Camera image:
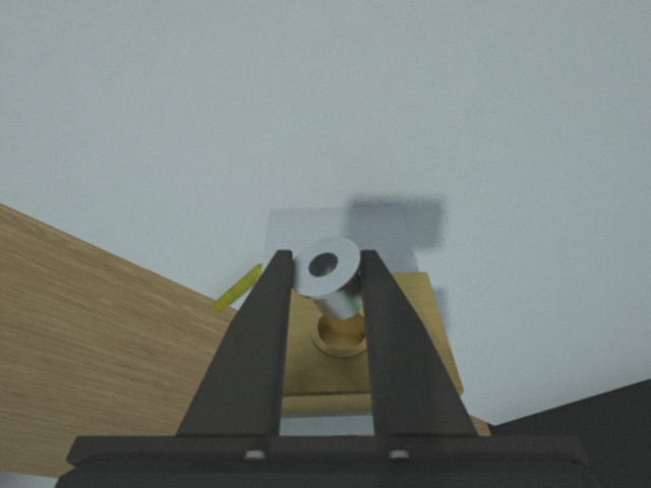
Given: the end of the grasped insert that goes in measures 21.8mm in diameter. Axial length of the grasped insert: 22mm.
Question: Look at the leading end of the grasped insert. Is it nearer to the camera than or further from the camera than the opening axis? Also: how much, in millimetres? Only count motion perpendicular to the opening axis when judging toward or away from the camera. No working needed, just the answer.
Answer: 0.9 mm nearer

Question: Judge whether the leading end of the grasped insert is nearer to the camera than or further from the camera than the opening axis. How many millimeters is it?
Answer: 0.9 mm nearer

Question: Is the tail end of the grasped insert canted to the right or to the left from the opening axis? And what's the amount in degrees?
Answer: 20° left

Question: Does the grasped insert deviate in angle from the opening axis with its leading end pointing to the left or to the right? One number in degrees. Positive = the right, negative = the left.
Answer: 20

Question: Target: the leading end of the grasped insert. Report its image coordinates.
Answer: [342, 297]

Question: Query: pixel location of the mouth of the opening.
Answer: [342, 327]

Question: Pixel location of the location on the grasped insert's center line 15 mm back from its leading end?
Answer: [329, 275]

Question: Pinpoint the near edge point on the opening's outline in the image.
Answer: [341, 349]

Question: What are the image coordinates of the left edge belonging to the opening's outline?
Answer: [317, 325]

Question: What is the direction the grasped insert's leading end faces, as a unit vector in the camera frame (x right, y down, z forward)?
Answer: [0.36, 0.67, 0.65]

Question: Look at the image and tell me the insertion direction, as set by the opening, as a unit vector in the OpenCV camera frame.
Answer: [0.01, 0.71, 0.70]

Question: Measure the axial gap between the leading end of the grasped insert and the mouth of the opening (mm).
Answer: 23.8

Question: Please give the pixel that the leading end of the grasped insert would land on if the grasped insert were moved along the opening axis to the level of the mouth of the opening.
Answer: [341, 328]

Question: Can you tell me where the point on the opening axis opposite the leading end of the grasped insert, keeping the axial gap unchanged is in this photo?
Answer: [343, 296]
